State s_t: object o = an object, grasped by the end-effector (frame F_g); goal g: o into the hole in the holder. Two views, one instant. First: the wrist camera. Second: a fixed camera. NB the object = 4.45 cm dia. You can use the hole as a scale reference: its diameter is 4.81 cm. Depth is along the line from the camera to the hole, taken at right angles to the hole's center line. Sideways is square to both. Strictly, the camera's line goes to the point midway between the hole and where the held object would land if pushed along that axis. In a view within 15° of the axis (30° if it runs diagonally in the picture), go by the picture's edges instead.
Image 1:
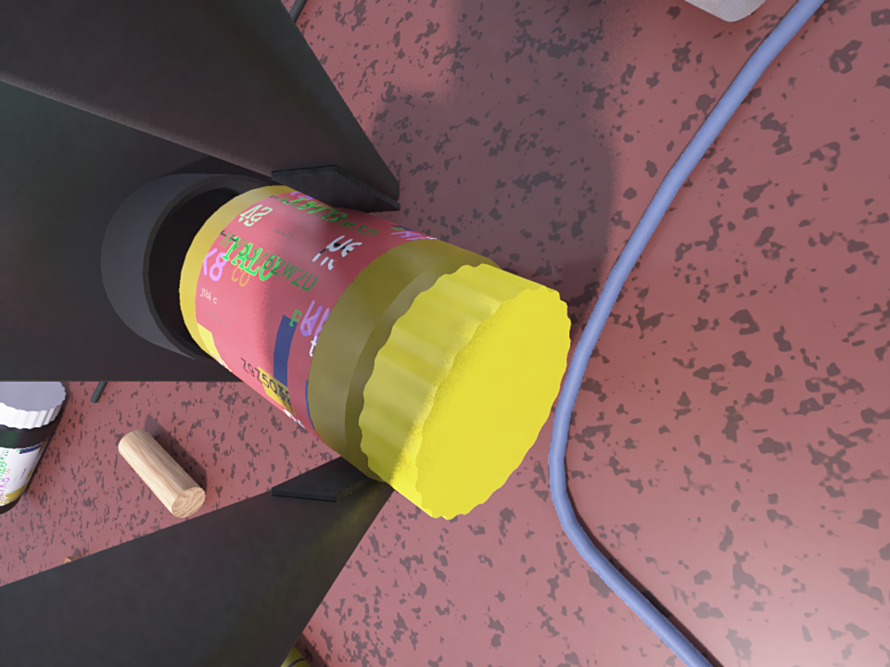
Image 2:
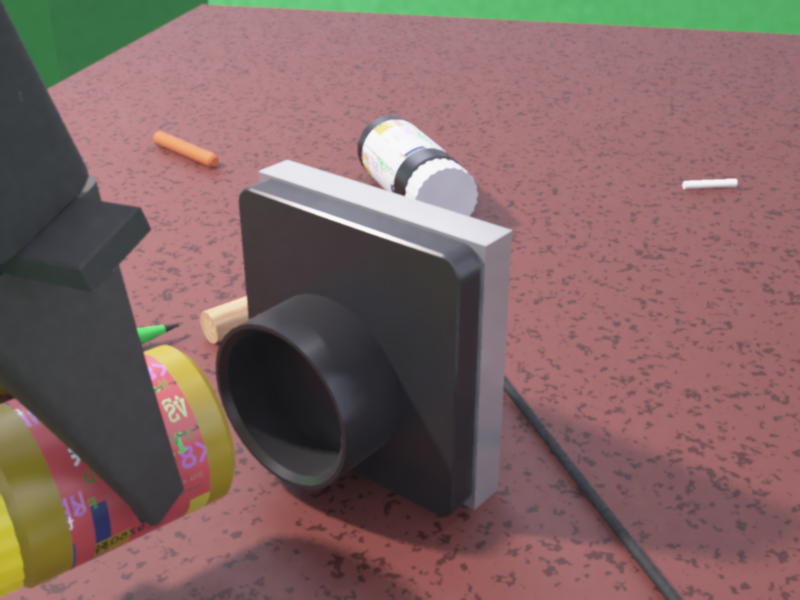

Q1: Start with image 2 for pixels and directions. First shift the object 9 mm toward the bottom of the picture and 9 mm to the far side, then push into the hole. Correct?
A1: No. Swing the object's tail end 8° toward the bottom of the picture and 8° to the near side, pivoting on its leading end. Then make that move, and slide it straight in.
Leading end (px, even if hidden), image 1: (269, 278)
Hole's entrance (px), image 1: (241, 273)
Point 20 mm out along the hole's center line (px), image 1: (284, 281)
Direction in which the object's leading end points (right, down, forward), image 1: [-0.75, -0.37, 0.55]
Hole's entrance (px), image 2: (277, 408)
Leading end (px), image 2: (196, 419)
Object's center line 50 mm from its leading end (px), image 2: (15, 495)
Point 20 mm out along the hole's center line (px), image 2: (227, 439)
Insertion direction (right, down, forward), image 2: [0.63, -0.37, 0.68]
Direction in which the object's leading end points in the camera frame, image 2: [0.77, -0.30, 0.56]
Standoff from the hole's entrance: 30 mm
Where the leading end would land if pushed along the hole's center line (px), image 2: (275, 373)
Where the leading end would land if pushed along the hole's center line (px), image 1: (200, 264)
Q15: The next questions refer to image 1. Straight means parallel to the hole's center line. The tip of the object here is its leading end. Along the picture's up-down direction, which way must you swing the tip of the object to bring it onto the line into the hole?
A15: Downward
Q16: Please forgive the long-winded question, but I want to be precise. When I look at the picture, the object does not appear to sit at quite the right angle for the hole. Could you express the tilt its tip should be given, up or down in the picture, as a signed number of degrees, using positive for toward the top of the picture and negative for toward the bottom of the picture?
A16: -11°
